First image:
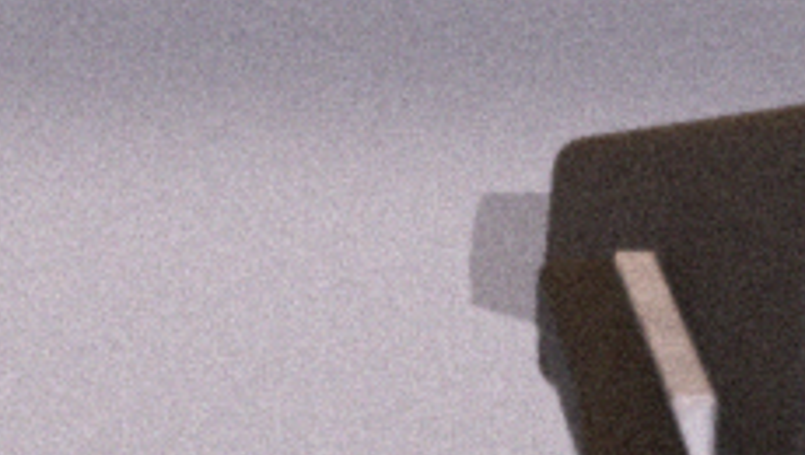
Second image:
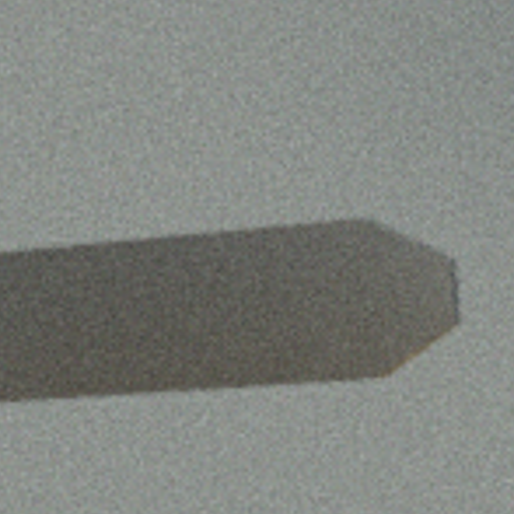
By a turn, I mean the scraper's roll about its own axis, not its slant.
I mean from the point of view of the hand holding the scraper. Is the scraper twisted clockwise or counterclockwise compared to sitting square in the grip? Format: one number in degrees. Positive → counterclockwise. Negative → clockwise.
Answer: -6
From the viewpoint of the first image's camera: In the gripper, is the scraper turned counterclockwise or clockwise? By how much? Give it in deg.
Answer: Clockwise, 6°
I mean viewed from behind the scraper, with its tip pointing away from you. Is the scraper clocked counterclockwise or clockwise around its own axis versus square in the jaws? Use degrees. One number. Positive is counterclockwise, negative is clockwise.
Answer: -6
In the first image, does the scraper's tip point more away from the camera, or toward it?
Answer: Away
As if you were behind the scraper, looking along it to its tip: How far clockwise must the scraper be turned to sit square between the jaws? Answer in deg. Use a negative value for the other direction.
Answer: -6
